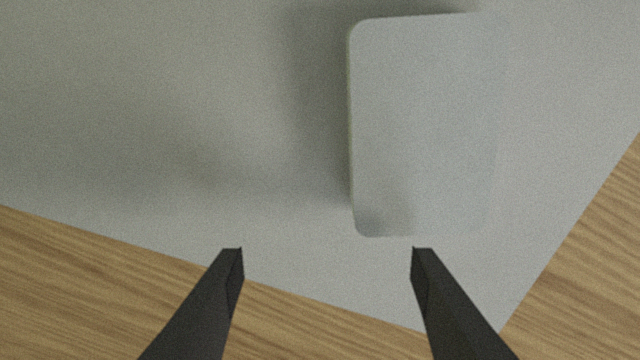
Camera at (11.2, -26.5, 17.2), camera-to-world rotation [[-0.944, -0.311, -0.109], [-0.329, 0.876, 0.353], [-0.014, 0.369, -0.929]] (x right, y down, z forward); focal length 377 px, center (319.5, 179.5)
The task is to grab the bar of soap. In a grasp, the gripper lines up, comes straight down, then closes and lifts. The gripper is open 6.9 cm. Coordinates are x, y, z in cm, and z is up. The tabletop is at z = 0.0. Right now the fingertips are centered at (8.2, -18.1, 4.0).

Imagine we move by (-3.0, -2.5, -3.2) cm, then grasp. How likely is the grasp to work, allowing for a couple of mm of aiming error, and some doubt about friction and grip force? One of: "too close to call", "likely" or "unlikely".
too close to call
